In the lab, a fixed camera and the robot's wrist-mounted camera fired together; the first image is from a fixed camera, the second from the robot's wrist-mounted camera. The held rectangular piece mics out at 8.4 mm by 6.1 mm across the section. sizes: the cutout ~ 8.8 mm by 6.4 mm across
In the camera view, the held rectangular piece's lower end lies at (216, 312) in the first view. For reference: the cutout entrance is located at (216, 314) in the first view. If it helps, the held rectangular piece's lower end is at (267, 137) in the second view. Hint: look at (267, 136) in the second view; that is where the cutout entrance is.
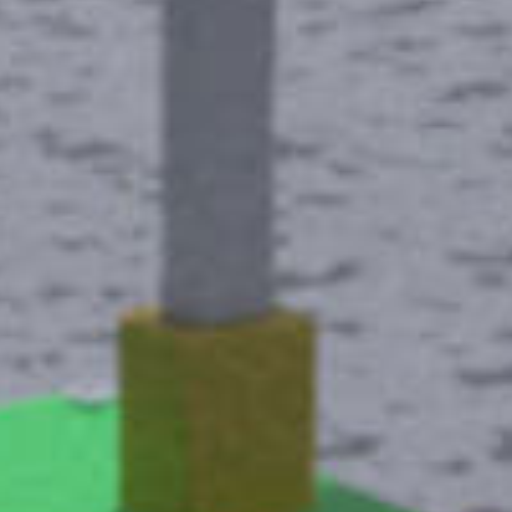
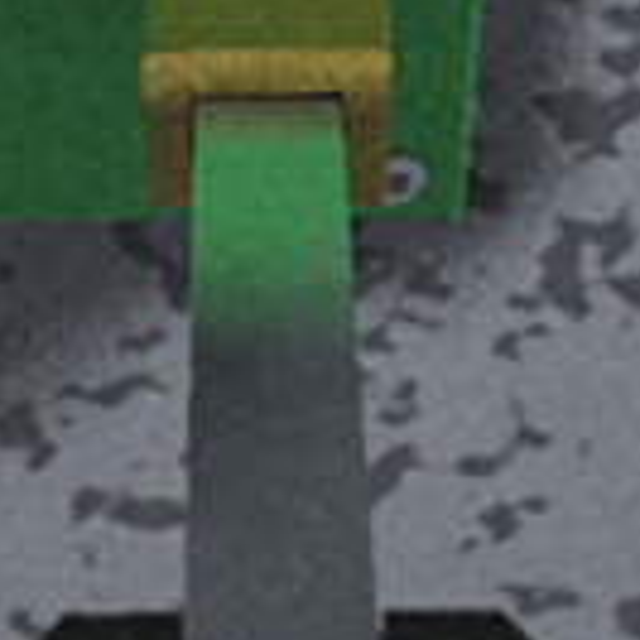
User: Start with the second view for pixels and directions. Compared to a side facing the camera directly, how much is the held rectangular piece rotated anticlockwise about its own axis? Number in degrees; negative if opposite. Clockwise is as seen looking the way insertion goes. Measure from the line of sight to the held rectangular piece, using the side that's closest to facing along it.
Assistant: -1
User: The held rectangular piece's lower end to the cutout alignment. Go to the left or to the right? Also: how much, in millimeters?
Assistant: 0 mm
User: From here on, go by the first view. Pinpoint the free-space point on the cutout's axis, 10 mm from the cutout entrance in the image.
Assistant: (216, 209)
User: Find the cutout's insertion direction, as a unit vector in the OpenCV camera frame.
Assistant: [0.01, 0.96, 0.27]
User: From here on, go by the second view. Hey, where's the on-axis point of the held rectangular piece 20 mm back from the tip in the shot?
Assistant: (274, 402)
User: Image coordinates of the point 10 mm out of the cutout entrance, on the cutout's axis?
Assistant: (269, 257)
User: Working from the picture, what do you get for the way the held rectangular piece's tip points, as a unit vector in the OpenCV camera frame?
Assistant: [-0.02, -0.59, 0.81]
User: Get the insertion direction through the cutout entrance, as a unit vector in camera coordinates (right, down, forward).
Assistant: [-0.01, -0.59, 0.81]
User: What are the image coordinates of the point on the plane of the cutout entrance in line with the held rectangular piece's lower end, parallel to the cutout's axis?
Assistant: (267, 135)
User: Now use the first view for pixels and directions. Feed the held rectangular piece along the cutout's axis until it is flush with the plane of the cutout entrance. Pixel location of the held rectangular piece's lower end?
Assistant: (216, 314)
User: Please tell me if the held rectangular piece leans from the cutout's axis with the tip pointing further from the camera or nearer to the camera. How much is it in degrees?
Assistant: 0°
